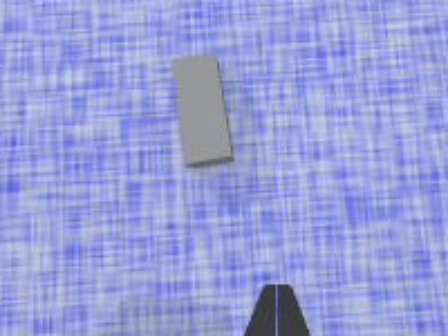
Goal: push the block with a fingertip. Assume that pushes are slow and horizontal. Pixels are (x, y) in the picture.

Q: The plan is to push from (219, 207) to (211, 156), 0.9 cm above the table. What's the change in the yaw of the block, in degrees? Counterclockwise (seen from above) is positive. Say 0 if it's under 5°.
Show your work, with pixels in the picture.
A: In the picture, it goes mostly up.
The center of mass is at (203, 111).
The push's line passes through the center of mass.
Pushing up, through the center of mass, slides it with almost no turn.
Answer: 0
